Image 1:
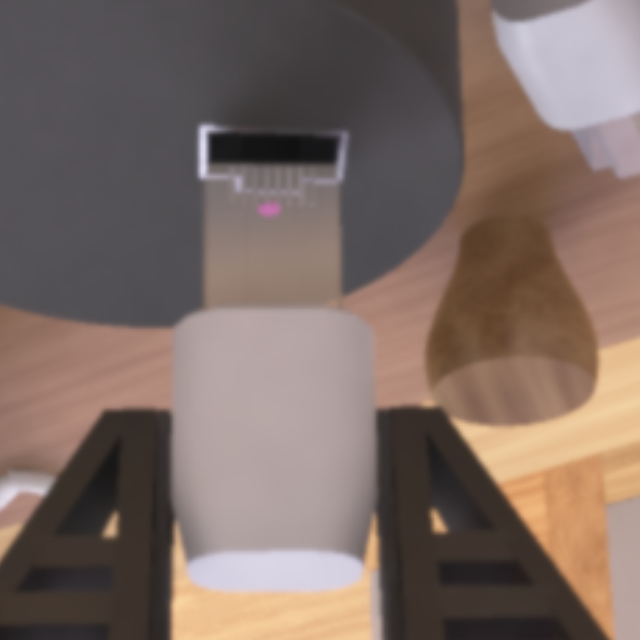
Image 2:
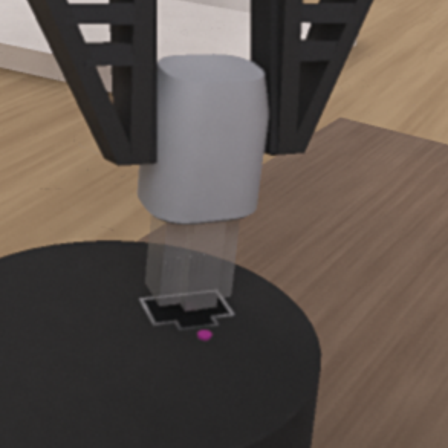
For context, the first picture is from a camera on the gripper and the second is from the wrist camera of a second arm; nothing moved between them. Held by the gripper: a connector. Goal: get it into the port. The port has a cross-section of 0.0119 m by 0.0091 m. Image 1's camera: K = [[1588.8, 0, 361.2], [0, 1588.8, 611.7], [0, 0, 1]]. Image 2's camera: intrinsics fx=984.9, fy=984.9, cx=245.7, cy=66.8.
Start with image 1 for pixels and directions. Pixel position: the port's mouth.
(272, 155)
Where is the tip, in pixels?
(272, 182)
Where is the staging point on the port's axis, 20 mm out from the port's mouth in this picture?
(273, 357)
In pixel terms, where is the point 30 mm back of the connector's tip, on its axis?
(275, 502)
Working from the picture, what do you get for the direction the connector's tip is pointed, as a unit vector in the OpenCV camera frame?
[-0.02, -0.97, 0.26]
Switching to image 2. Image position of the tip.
(187, 290)
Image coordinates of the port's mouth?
(186, 307)
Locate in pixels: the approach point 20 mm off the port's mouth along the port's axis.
(196, 186)
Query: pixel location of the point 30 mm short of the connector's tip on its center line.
(206, 108)
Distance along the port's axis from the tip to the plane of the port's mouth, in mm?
3 mm
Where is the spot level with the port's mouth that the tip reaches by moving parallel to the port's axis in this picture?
(186, 306)
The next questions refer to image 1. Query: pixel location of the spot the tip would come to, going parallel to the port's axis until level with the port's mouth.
(272, 154)
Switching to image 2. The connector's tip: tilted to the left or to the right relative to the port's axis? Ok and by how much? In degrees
Left, 1 degree
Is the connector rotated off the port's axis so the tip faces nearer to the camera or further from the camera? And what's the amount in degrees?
Further, 2 degrees
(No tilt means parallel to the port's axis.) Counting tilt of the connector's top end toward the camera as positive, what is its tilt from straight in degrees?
2°
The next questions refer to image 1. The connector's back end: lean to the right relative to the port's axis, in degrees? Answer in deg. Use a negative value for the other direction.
0
